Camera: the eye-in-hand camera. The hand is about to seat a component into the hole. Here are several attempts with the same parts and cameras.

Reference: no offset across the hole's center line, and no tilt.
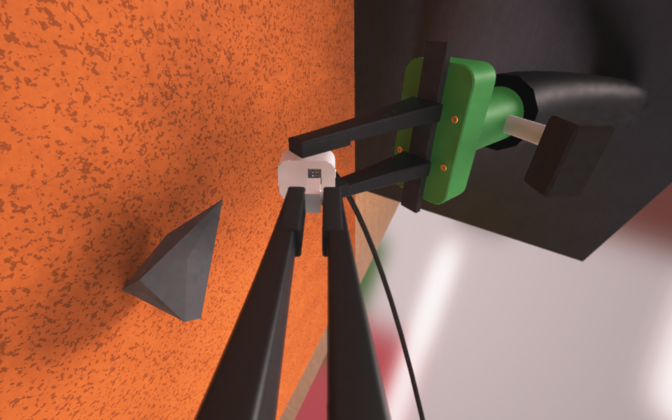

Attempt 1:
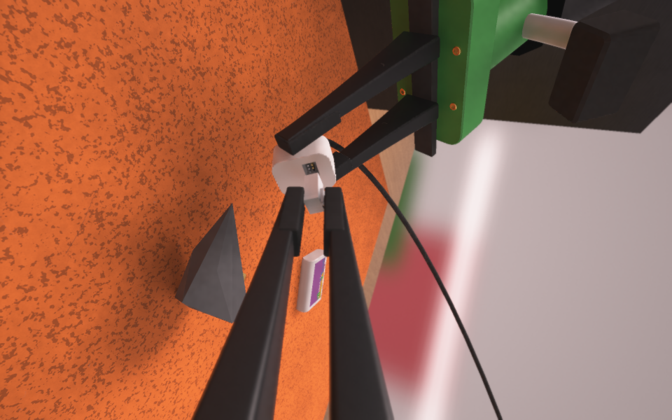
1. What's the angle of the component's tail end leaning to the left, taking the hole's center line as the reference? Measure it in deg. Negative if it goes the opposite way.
2
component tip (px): [314, 179]

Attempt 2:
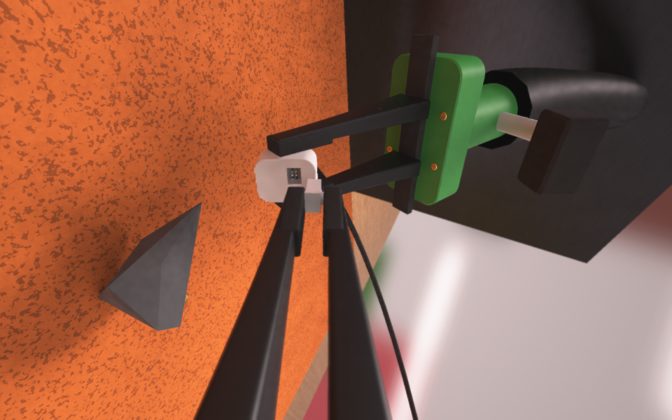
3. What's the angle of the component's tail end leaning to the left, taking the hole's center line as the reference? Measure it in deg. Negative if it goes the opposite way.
1
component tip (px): [314, 186]

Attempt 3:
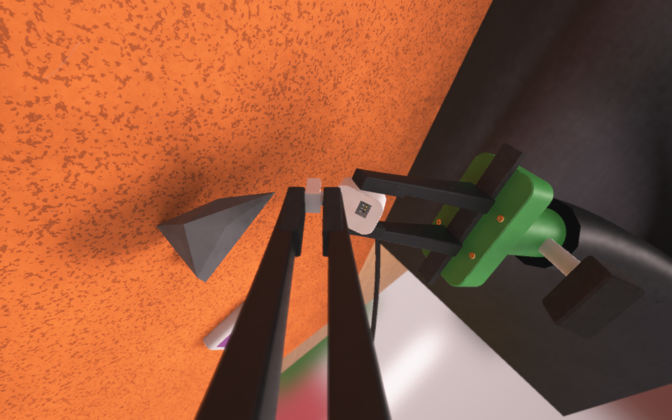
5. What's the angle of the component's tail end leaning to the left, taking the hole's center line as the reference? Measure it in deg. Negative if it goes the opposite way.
-15
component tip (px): [314, 185]
